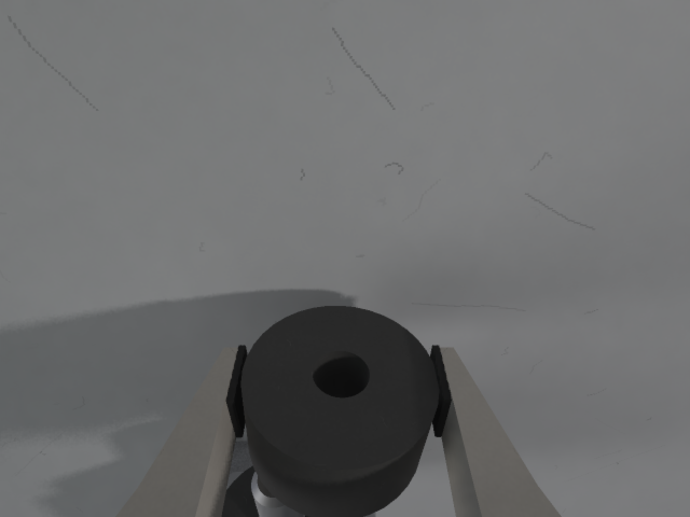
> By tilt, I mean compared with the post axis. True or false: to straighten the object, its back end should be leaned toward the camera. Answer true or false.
true
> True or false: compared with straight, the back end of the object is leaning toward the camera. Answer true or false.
false
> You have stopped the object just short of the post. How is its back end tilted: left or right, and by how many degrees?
Right, 4°
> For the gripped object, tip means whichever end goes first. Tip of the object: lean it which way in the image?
Right
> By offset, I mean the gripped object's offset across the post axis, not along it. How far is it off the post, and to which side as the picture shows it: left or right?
15 mm to the right
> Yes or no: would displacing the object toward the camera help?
Yes
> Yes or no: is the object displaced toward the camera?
No
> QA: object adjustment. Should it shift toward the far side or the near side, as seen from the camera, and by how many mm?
Near side, 9 mm
